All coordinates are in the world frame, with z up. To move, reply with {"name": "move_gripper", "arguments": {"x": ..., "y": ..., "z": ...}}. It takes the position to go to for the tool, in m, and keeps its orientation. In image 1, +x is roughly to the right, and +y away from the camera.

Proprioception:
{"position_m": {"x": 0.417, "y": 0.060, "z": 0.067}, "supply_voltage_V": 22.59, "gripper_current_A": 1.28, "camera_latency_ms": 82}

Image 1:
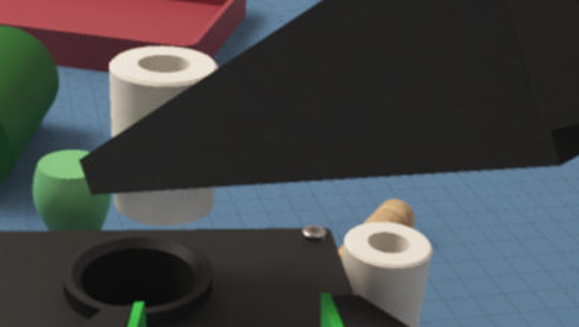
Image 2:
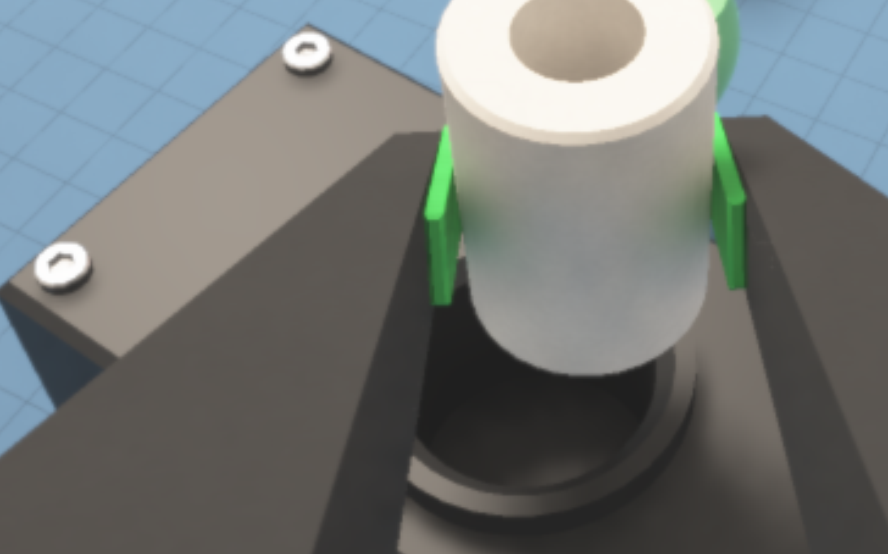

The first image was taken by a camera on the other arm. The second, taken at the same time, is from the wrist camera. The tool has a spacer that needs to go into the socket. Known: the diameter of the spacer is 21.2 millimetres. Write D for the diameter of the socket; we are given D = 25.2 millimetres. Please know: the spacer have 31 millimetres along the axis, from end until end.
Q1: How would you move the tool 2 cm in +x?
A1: {"name": "move_gripper", "arguments": {"x": 0.437, "y": 0.060, "z": 0.067}}
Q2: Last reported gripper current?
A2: 1.28 A
